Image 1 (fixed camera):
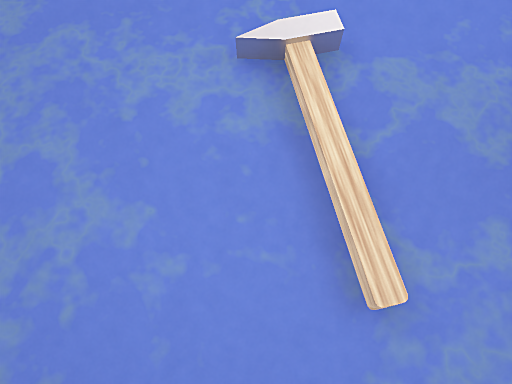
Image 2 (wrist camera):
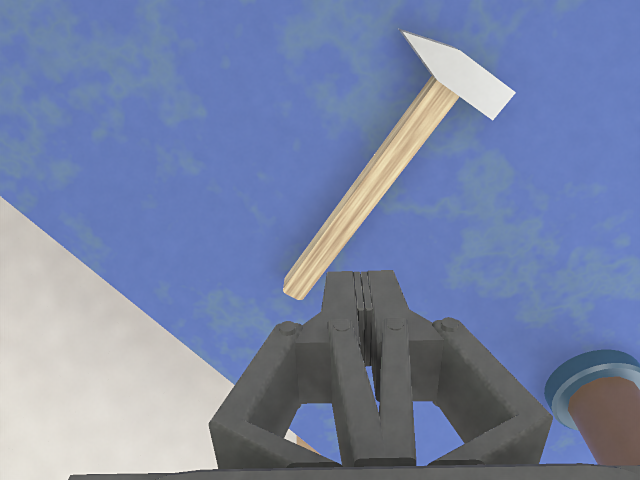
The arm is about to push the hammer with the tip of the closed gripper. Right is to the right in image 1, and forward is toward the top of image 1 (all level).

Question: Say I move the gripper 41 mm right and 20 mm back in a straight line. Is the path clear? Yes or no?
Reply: Yes
